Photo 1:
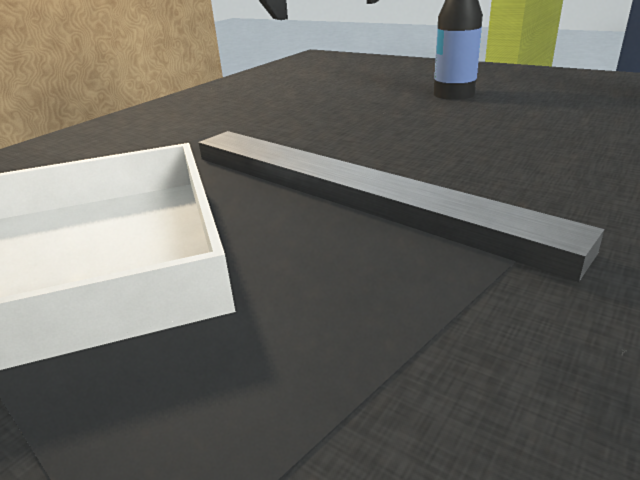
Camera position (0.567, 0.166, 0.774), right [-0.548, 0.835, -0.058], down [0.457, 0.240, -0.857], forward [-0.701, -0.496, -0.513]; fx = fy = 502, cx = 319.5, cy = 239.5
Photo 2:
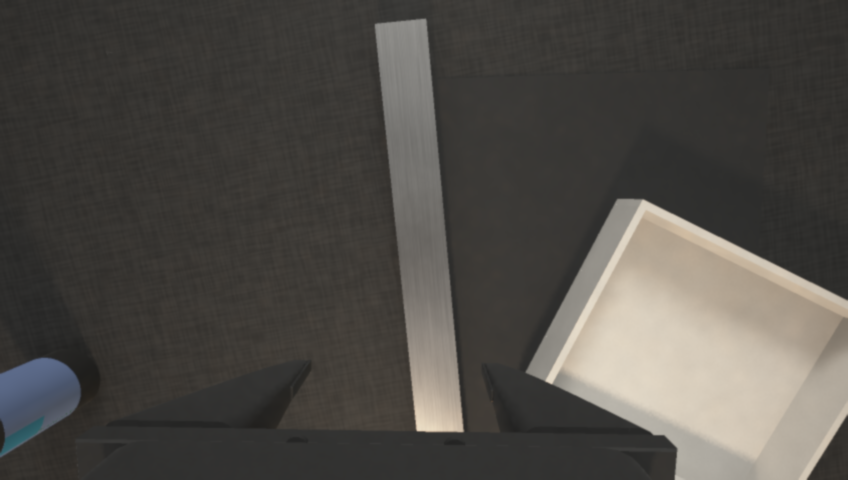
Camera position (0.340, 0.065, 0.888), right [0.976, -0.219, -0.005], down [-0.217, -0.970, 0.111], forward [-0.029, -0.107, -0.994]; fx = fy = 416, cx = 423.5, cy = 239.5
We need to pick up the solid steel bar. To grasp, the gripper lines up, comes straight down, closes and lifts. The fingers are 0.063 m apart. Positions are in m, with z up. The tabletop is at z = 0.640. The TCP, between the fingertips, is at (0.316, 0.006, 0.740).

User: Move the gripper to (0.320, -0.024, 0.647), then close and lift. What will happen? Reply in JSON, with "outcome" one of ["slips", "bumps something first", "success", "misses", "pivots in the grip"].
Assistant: {"outcome": "pivots in the grip"}

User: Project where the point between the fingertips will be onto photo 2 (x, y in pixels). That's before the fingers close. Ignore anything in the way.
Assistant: (424, 346)

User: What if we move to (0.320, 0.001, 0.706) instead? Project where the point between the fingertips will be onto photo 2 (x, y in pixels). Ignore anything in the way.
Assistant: (412, 342)

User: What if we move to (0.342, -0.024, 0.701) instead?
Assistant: (470, 380)

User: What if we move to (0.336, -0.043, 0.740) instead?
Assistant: (476, 473)

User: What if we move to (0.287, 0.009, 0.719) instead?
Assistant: (332, 351)
